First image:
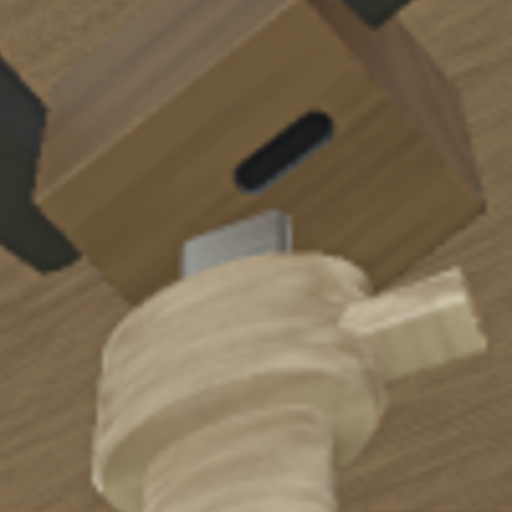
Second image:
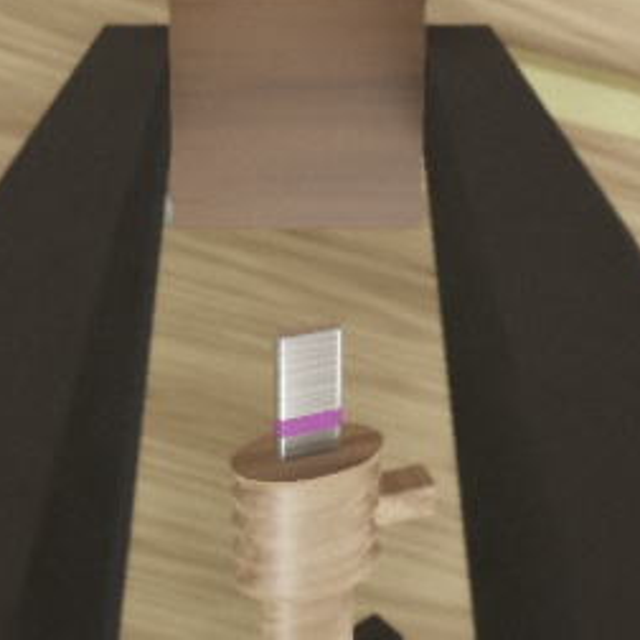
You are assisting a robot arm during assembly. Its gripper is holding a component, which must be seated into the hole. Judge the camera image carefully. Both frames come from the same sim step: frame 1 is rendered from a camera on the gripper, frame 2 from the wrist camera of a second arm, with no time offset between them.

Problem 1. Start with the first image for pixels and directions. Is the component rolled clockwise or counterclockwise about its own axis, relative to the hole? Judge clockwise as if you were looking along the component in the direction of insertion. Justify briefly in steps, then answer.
Across its tip, its midline runs from (182, 255) to (289, 217)
Matched to the hole, that would run from (192, 269) to (279, 202)
So it's rolled about 19° clockwise
Answer: clockwise

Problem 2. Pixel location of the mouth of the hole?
(283, 153)

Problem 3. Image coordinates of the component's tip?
(235, 236)

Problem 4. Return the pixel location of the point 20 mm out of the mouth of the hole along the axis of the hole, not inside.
(291, 284)

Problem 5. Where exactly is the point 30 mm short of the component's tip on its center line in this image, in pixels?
(238, 484)

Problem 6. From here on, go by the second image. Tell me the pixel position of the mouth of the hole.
(334, 191)

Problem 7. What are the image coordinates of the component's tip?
(308, 329)

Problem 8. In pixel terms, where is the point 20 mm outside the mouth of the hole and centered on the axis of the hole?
(333, 384)

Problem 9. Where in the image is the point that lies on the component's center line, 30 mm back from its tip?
(307, 603)

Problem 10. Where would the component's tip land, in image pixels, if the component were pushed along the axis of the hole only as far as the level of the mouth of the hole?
(308, 201)

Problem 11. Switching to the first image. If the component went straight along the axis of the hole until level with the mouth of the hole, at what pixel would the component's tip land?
(234, 154)
